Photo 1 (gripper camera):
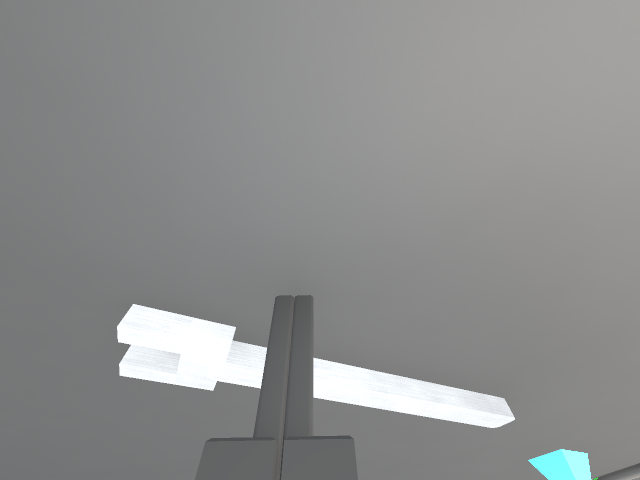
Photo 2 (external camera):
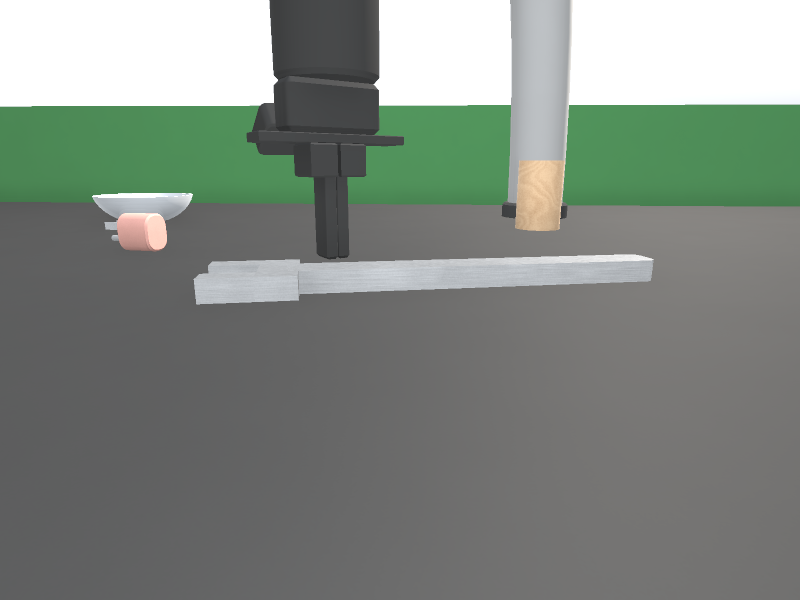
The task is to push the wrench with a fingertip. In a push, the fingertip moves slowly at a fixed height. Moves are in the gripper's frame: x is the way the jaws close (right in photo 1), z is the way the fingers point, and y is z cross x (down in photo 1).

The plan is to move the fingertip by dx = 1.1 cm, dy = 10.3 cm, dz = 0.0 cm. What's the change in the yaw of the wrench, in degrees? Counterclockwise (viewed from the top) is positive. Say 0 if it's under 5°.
18
